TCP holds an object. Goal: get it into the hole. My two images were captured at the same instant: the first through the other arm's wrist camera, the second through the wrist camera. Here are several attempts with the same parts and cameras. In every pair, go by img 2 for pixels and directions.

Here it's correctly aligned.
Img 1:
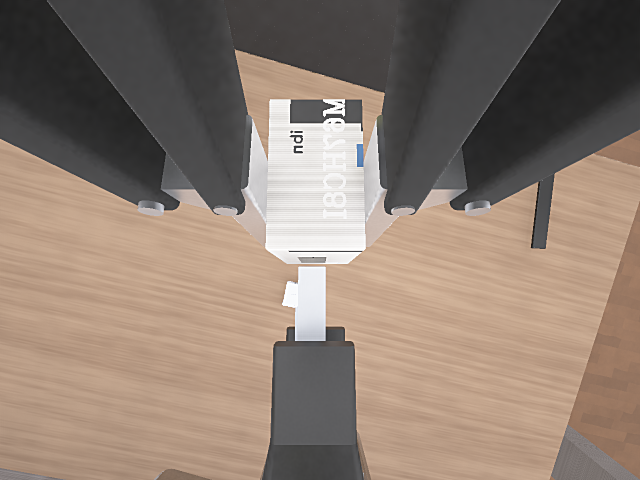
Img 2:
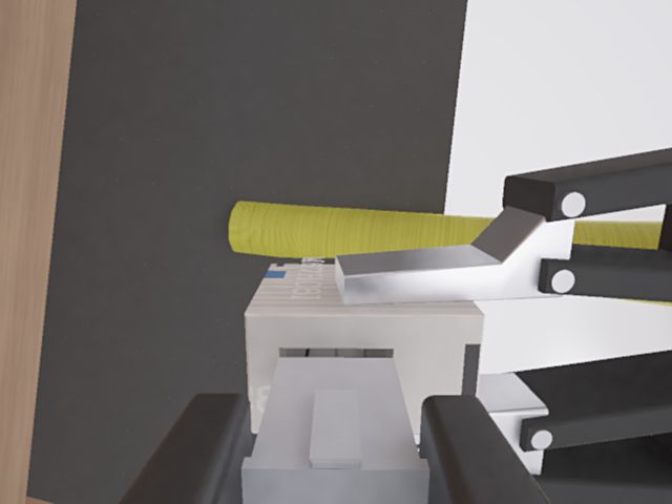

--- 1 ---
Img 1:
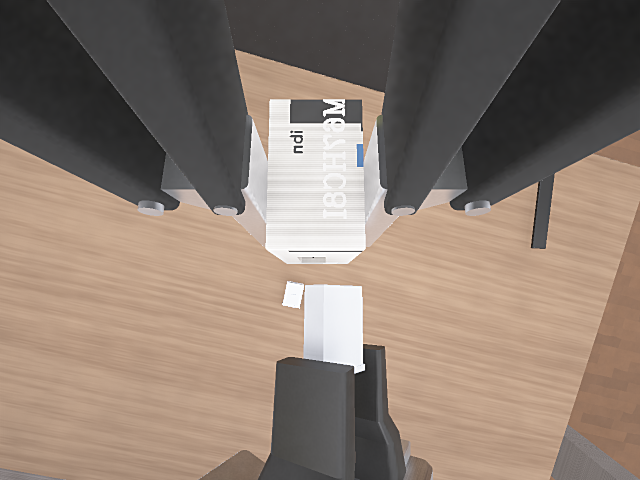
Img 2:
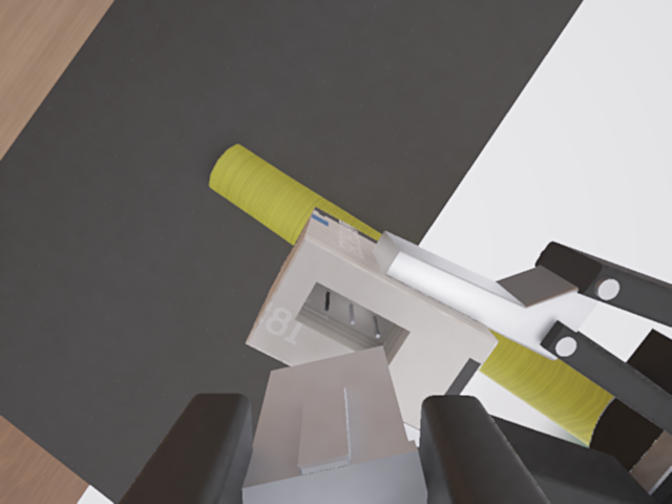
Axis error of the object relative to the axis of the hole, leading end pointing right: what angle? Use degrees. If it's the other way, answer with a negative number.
-1

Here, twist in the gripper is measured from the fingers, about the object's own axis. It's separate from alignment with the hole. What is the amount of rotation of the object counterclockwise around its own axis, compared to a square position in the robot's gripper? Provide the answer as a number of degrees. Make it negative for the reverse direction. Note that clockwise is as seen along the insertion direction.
14

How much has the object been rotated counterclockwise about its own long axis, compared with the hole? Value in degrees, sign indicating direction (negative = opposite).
43

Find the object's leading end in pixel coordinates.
(332, 377)

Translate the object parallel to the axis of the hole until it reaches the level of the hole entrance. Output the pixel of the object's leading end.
(332, 355)
